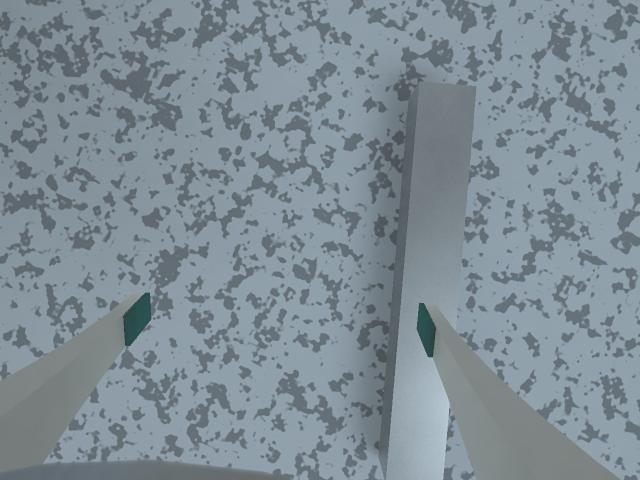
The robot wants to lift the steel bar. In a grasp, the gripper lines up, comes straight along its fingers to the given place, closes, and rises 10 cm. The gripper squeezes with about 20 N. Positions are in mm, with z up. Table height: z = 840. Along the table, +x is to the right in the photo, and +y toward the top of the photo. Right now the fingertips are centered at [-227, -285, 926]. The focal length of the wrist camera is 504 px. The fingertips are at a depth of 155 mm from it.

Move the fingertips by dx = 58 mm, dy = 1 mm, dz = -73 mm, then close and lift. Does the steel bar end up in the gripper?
Yes

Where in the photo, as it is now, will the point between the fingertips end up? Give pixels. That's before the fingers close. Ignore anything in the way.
[424, 284]

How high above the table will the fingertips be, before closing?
13 mm

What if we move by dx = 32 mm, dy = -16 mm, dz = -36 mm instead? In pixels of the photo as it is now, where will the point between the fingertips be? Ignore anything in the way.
[375, 340]

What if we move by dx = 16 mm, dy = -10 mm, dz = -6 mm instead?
[336, 338]
